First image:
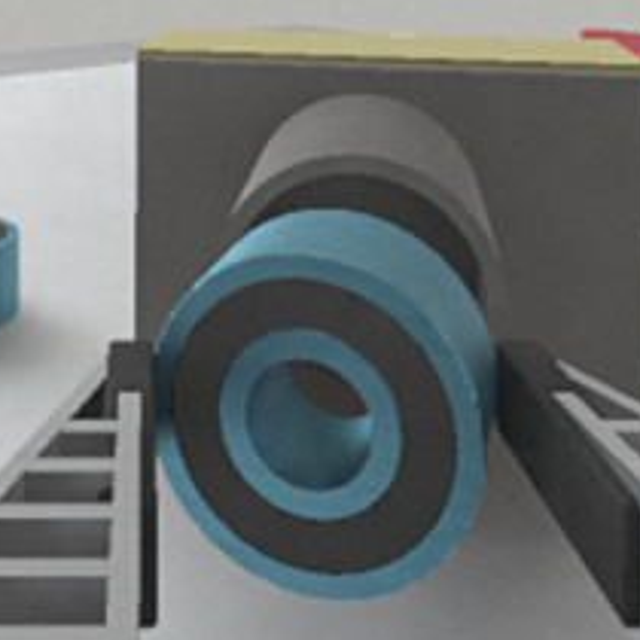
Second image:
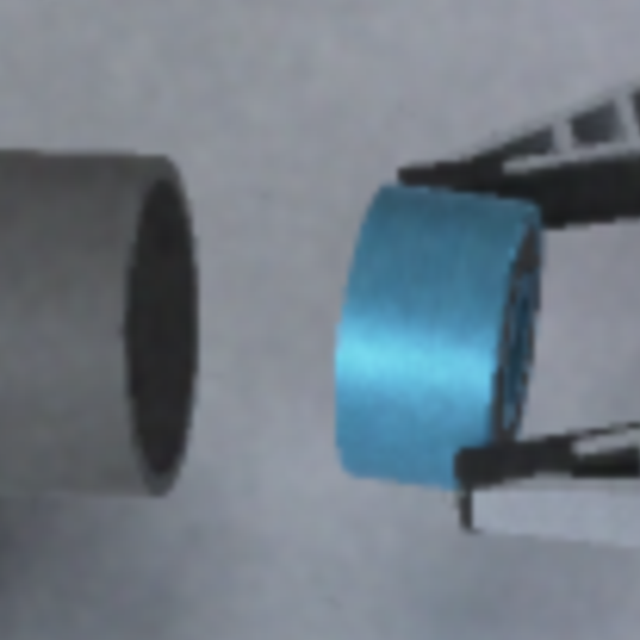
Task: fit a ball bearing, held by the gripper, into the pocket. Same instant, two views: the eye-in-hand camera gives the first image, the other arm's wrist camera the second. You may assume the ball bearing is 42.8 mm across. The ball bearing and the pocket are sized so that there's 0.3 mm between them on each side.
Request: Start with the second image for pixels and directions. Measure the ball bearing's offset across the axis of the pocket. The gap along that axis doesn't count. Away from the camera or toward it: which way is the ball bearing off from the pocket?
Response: toward
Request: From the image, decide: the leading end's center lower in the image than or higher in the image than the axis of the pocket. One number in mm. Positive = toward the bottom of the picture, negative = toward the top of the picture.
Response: -0.4
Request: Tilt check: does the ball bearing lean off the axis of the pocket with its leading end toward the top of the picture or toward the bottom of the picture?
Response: up
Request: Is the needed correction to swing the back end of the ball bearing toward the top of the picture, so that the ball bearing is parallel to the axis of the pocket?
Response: yes
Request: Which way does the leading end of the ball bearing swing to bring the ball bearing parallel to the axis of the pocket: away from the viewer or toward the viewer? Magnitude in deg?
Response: 6 degrees toward
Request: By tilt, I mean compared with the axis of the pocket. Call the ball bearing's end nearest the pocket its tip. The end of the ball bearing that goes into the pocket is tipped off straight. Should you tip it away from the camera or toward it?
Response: toward
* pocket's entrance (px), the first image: [355, 301]
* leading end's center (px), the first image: [340, 360]
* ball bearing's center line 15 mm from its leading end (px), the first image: [318, 404]
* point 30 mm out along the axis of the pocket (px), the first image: [349, 375]
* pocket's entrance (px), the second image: [164, 327]
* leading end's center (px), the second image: [372, 330]
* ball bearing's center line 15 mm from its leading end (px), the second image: [474, 344]
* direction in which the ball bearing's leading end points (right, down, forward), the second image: [-0.99, -0.14, 0.04]
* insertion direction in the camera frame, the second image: [-1.00, -0.02, -0.05]
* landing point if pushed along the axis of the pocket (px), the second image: [160, 324]
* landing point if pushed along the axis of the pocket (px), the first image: [348, 288]
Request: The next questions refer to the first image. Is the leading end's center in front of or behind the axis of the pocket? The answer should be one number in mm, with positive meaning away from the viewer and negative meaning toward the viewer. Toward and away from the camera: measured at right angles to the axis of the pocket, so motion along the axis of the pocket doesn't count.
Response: -2.1
